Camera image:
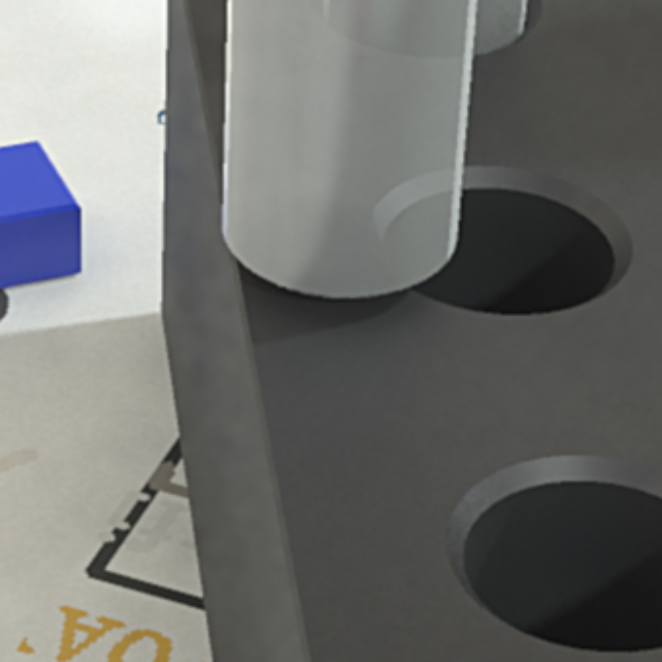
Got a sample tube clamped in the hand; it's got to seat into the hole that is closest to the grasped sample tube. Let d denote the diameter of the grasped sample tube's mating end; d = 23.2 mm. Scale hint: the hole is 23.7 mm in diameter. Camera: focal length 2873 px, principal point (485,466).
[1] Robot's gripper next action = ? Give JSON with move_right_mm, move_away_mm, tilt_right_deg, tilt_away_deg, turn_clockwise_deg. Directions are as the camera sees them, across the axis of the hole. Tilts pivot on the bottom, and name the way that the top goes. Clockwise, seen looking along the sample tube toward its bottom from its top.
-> {"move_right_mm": 16.1, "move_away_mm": 5.2, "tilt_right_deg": 0, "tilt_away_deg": 0, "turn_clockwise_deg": 0}
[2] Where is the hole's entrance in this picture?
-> (500,238)
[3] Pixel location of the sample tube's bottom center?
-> (339,237)
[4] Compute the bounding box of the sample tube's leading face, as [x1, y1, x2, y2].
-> [234, 180, 443, 297]
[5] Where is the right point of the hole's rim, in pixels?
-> (616,248)
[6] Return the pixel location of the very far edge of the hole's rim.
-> (503,175)
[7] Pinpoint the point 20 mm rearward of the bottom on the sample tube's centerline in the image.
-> (348,62)
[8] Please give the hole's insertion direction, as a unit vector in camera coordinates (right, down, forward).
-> [-0.09, 0.78, 0.62]
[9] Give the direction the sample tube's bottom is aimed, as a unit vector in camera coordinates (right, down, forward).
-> [-0.08, 0.78, 0.62]
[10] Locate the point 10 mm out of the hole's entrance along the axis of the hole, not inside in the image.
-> (509,154)
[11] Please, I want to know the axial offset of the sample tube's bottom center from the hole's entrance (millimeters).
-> 1.8 mm
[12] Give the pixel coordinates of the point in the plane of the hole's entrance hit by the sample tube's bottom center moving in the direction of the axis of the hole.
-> (338,252)
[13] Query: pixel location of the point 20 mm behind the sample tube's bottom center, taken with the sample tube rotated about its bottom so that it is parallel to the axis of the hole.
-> (350,62)
